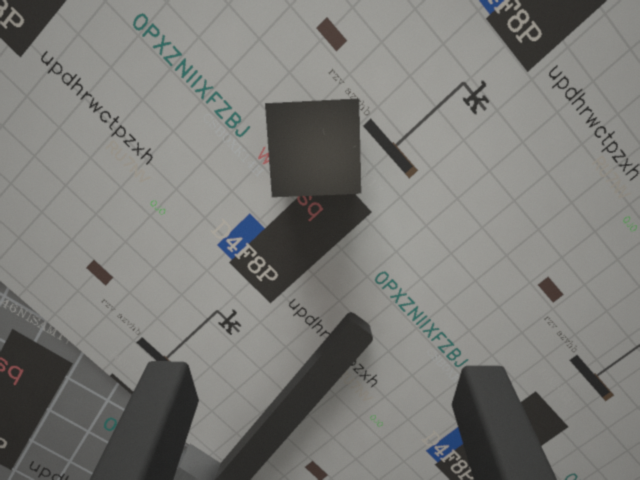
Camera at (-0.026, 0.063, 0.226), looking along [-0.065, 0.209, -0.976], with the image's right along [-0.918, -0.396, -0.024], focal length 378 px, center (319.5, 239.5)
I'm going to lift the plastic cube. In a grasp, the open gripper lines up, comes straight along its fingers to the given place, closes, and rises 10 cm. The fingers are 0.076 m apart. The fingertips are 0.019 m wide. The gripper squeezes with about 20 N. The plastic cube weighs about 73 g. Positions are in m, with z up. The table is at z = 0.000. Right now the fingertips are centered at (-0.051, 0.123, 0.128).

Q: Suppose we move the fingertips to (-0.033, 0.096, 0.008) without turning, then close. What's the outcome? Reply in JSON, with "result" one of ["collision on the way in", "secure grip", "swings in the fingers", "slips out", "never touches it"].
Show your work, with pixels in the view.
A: Open fingertips: (251, 213) and (382, 213)
Their height above the table: 0.008 m
Way in: clear.
Between the pads: nothing. They close 0.004 m to the side of it.
Answer: {"result": "never touches it"}

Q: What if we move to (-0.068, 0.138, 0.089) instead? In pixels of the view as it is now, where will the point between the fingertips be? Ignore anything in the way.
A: (349, 372)

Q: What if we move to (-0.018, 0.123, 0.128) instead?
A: (219, 342)

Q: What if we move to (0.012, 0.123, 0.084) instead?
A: (177, 259)
